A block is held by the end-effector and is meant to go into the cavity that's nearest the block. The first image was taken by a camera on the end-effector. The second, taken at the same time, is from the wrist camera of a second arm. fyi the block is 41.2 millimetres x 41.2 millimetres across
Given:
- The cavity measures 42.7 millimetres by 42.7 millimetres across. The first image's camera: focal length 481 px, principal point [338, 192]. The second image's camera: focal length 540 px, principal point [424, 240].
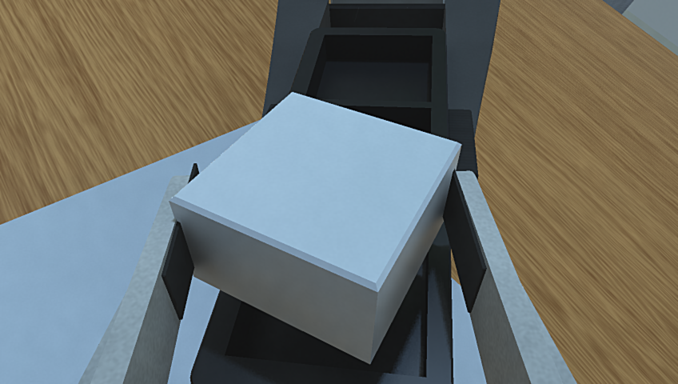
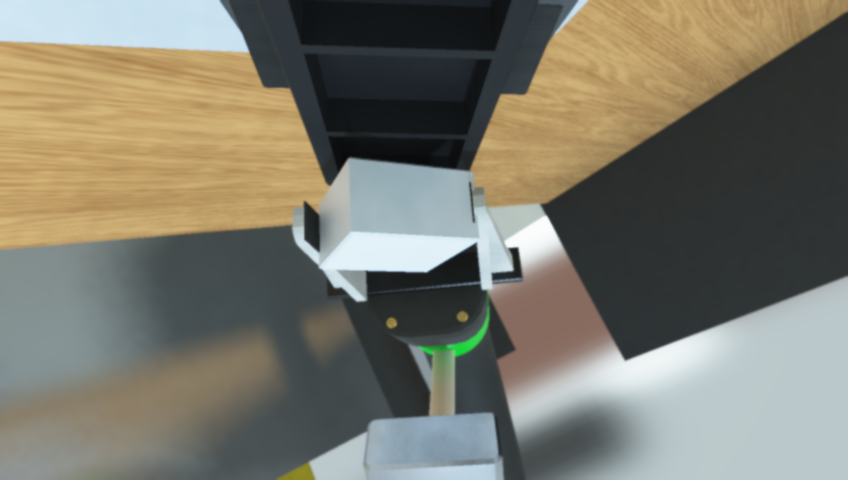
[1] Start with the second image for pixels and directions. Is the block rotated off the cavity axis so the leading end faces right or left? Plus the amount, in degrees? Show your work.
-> Leading end at [391, 188]
20 mm back along its center line: [394, 244]
If it were straight, that would be at [390, 245]
The difference has a component of 4.1 px right
At about 3.01 px/mm, that's 4.1 / 3.01 = 1.4 mm
Its tail end leans asin(1.4 / 20) = 4° that way, so its leading end points left
Final answer: 4° left

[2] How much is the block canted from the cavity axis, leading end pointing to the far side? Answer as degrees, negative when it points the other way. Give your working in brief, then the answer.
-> Leading end at [391, 188]
20 mm back along its center line: [394, 244]
If it were straight, that would be at [390, 245]
The difference has a component of 0.9 px to the near side
At about 0.62 px/mm, that's 0.9 / 0.62 = 1.5 mm
Its tail end leans asin(1.5 / 20) = 4° that way, so its leading end points to the far side
Final answer: 4

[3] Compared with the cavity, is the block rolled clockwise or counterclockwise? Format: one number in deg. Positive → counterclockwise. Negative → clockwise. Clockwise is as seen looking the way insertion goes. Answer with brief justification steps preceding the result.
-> Across its leading end, its midline runs from [334, 182] to [443, 192]
Matched to the cavity, that would run from [332, 190] to [448, 185]
So it's rolled about 20° clockwise
Final answer: -20

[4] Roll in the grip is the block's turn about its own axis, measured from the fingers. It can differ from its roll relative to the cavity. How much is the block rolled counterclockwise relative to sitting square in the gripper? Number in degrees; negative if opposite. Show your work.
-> Across its leading end, its midline runs from [334, 182] to [443, 192]
Square in the fingers, that would run from [334, 194] to [448, 181]
So it's rolled about 30° clockwise
Final answer: -30

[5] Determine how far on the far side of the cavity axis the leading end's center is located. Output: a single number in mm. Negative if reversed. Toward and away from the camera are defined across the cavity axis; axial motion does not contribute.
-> -1.4
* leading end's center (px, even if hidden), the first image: [326, 248]
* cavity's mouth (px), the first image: [336, 278]
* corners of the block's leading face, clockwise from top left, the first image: [297, 170], [439, 223], [367, 360], [199, 277]
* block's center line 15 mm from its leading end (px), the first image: [325, 201]
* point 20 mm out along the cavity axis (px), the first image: [329, 225]
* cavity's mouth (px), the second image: [396, 162]
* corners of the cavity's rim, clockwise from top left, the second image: [327, 136], [465, 139], [451, 183], [340, 180]
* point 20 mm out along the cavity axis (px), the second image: [396, 217]
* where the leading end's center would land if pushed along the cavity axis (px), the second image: [391, 160]
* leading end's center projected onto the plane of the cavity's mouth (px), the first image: [330, 273]
